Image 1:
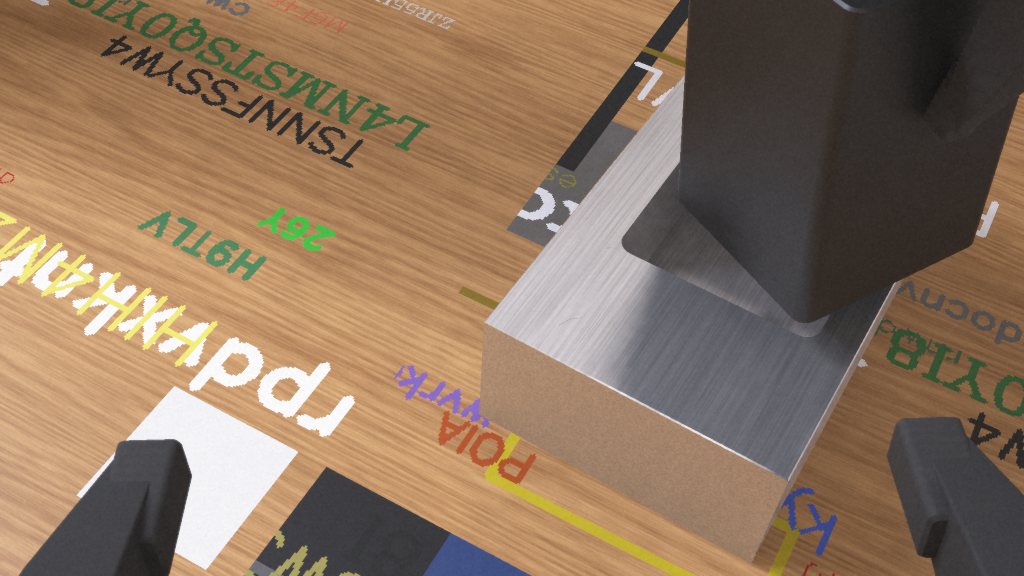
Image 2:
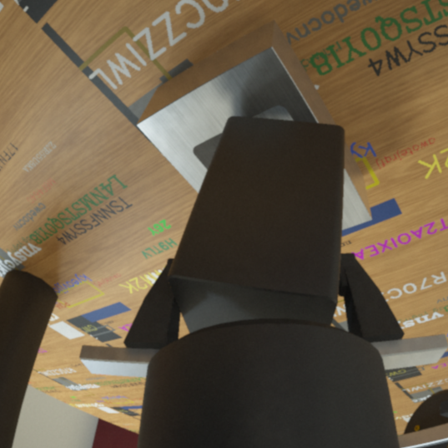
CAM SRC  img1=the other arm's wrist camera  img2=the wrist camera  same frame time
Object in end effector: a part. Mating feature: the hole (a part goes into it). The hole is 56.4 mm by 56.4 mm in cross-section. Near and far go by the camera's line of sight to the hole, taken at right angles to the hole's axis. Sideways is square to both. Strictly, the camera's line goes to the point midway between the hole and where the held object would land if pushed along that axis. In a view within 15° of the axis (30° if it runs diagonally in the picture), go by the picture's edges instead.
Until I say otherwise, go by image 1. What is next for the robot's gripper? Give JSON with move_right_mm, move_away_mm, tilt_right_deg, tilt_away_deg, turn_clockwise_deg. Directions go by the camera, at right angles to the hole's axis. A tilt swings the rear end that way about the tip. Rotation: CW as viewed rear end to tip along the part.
{"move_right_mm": -15.0, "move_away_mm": 0.8, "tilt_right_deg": 7, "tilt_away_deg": -1, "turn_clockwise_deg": -30}
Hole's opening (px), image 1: (757, 225)
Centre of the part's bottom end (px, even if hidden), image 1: (821, 218)
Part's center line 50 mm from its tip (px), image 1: (849, 59)
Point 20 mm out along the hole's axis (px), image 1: (773, 172)
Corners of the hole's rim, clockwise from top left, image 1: (708, 123), (893, 204), (814, 342), (615, 246)
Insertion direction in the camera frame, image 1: [-0.05, 0.62, 0.78]
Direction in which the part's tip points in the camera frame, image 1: [0.06, 0.67, 0.74]
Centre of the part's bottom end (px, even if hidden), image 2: (284, 164)
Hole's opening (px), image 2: (261, 165)
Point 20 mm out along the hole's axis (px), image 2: (259, 189)
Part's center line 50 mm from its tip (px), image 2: (269, 243)
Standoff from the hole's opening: 0.010 m
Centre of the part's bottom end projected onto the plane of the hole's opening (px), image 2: (284, 152)
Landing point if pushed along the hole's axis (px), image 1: (811, 244)
